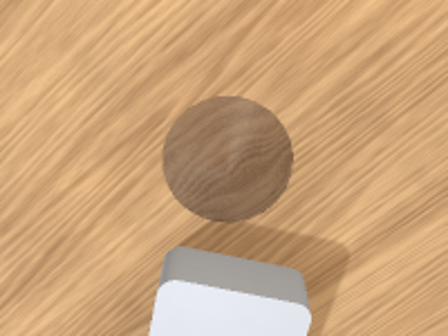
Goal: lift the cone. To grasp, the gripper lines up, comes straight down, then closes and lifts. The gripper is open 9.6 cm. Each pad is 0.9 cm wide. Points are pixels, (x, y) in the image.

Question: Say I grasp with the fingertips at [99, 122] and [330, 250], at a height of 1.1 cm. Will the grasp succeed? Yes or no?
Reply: No
